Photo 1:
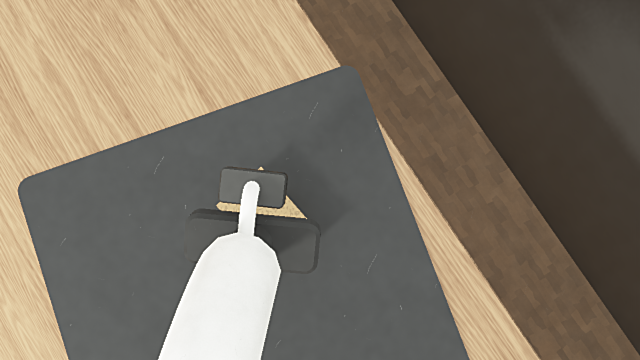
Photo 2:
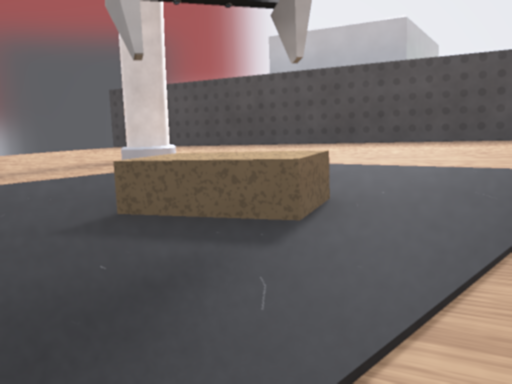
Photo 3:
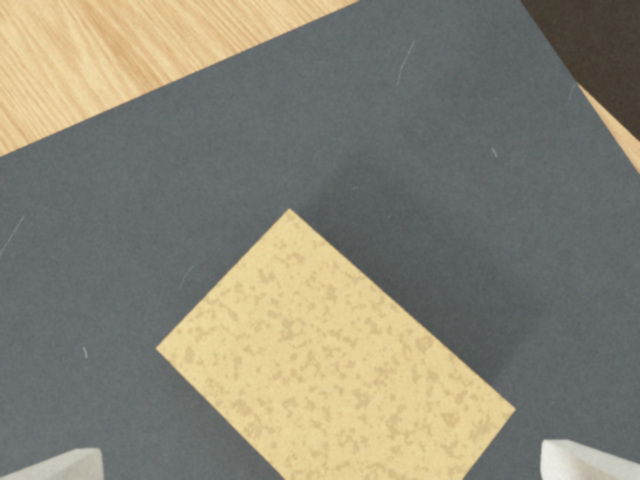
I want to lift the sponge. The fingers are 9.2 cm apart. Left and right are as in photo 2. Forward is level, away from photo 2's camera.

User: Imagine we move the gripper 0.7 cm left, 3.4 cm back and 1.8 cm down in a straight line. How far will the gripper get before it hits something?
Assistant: All the way
